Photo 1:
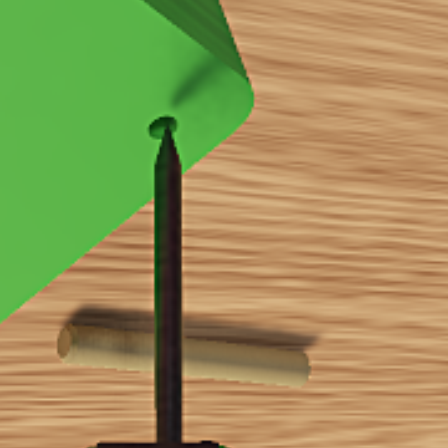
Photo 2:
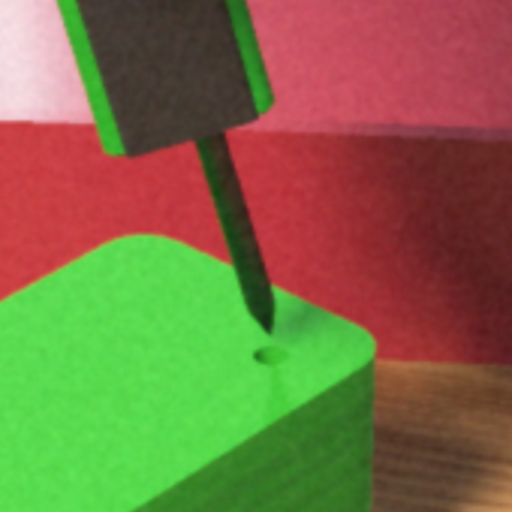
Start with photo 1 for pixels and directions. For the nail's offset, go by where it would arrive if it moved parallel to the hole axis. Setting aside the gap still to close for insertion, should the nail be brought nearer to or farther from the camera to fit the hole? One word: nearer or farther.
farther
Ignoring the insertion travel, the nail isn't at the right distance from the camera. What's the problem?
It's too close to the camera.
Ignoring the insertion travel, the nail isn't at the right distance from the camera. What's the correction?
Move it farther from the camera.
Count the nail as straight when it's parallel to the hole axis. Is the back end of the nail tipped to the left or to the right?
left
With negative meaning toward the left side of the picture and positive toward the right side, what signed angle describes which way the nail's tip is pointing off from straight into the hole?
+17°
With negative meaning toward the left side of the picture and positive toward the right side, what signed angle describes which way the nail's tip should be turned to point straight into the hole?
-17°
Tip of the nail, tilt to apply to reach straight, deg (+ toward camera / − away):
-13°
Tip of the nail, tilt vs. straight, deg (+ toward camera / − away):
13°
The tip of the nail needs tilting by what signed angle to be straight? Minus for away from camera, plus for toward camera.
-13°
